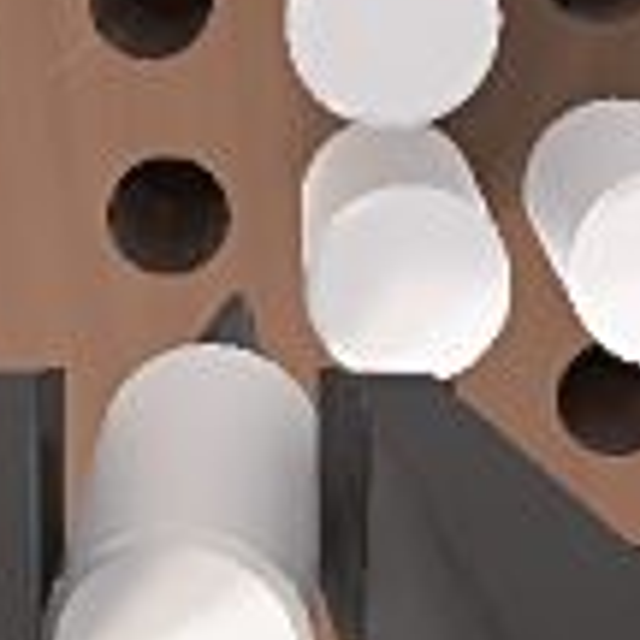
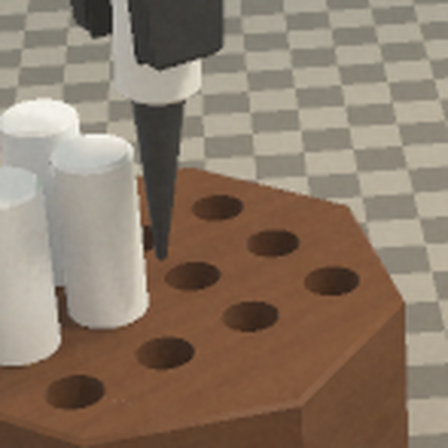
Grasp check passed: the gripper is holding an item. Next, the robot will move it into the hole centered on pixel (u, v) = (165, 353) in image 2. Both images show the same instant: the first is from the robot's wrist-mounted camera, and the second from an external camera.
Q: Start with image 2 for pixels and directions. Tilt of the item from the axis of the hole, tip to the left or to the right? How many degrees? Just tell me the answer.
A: Left, 3°

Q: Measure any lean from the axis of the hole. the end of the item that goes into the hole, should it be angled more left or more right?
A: right

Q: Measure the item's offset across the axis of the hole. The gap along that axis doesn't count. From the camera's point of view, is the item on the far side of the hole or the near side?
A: The far side

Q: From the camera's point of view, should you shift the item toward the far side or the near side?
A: The near side

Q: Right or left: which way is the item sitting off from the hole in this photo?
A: right
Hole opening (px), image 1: (168, 216)
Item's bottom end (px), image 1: (237, 305)
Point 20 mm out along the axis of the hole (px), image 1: (158, 258)
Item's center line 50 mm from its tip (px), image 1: (203, 497)
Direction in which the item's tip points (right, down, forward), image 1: [0.12, -0.32, 0.94]
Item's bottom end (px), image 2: (161, 257)
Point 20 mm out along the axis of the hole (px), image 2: (157, 270)
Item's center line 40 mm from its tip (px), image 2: (158, 82)
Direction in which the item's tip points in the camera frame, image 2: [-0.02, 0.88, 0.48]
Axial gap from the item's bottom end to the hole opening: 17.9 mm
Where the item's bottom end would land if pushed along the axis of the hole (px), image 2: (168, 330)
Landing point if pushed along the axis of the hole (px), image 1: (240, 263)
